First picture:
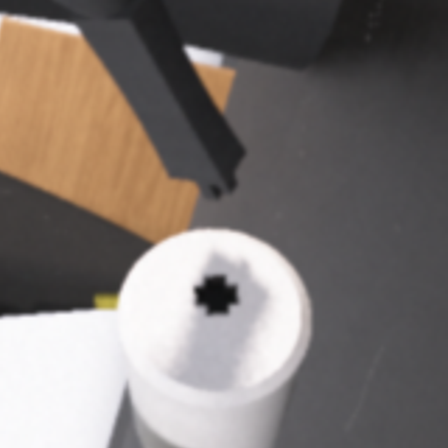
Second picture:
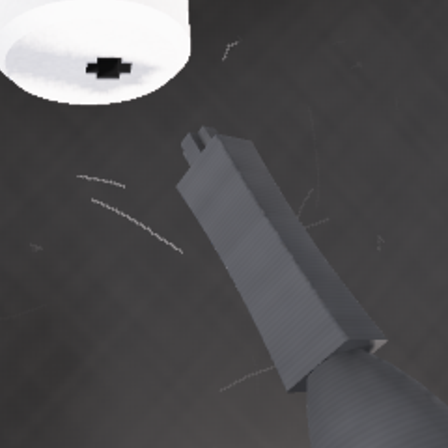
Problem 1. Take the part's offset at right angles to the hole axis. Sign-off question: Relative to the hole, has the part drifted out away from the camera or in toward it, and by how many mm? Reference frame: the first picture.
Out away from the camera, 11.8 mm

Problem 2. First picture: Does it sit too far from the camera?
Yes.

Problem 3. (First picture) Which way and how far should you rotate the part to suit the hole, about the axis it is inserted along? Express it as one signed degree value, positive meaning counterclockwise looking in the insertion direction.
+30.5°

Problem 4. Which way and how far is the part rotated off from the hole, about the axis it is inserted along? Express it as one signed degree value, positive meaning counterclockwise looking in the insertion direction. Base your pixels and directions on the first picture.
-30.5°

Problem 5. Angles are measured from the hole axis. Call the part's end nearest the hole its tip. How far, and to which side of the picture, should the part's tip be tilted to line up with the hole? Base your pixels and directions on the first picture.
24.0° to the left

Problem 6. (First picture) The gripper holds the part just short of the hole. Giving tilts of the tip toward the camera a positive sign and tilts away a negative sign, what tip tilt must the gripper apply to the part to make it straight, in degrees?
-15.0°
